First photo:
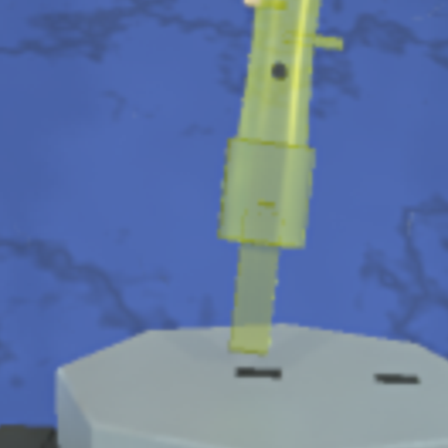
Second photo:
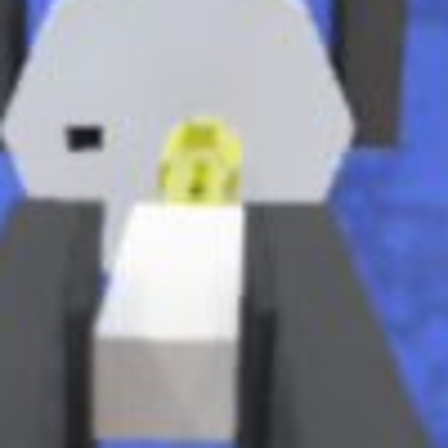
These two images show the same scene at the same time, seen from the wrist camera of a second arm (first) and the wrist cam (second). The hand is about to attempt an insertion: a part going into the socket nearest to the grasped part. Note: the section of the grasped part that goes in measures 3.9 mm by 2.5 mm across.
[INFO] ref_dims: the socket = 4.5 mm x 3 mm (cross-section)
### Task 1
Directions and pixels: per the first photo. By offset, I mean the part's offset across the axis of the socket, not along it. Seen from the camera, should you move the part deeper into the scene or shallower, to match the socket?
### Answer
Deeper

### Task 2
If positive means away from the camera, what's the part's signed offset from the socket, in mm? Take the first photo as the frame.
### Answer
-2.6 mm

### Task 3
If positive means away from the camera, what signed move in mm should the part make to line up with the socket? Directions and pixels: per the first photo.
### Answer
+2.6 mm

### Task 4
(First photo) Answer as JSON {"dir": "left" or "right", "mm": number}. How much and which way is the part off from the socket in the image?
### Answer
{"dir": "left", "mm": 1.1}

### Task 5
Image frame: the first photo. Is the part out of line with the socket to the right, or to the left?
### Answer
left

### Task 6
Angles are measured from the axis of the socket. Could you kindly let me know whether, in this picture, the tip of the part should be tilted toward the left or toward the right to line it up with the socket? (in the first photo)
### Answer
The tip should be tilted toward the right.

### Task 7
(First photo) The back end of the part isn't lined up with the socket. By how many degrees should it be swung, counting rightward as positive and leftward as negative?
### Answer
-4°

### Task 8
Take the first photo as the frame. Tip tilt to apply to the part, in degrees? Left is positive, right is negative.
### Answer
-4°

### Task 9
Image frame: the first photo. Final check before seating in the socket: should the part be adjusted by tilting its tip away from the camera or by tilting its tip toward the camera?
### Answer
It should be adjusted by tilting its tip 7° away from the camera.

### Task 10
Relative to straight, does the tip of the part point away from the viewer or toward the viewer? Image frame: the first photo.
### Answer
toward

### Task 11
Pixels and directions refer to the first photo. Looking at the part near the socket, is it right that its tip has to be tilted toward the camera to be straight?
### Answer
No
